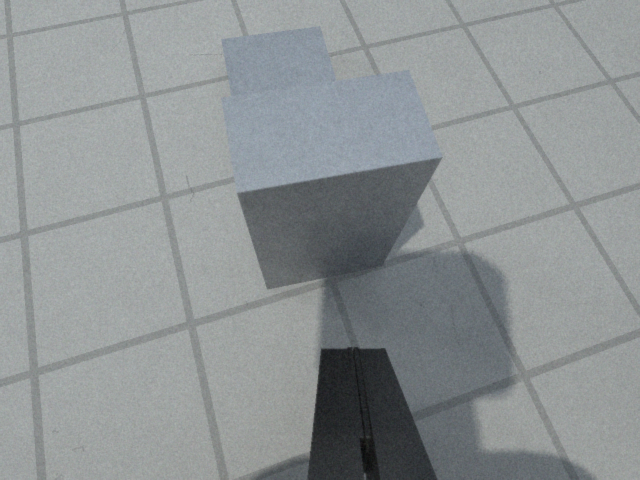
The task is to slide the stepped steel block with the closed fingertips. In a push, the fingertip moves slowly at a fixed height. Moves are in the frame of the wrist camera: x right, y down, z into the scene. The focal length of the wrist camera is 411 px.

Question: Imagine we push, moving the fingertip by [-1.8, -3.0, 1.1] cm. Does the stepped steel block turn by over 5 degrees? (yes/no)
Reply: yes

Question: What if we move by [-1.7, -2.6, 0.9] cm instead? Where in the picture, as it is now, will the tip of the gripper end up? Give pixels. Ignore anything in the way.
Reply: [276, 241]
